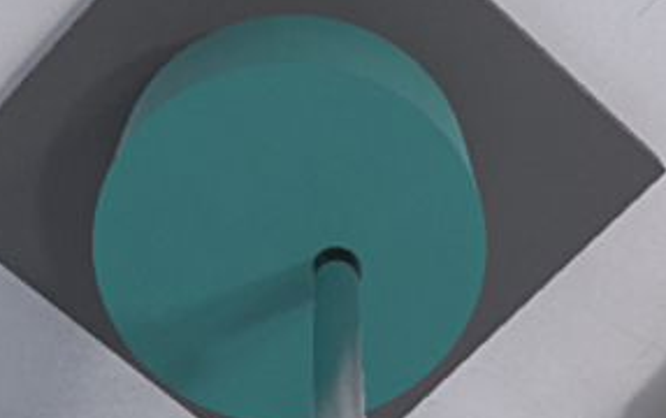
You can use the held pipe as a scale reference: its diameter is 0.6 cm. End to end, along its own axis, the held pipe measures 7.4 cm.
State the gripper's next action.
It's lined up and straight, so slide it straight in.

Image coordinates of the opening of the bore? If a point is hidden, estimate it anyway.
(335, 270)

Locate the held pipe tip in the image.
(336, 281)

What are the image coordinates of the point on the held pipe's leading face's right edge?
(357, 280)

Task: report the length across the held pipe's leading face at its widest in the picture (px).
44 px

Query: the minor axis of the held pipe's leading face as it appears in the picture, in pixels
40 px

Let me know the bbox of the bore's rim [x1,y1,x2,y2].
[311, 247, 359, 292]

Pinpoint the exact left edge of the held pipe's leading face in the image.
(314, 281)

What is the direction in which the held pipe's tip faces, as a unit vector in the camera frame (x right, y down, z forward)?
[-0.02, -0.34, 0.94]

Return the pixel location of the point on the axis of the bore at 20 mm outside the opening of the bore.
(336, 335)

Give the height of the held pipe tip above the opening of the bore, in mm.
4 mm

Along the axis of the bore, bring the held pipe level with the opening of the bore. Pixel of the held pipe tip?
(335, 270)

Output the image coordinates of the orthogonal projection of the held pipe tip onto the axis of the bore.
(335, 281)
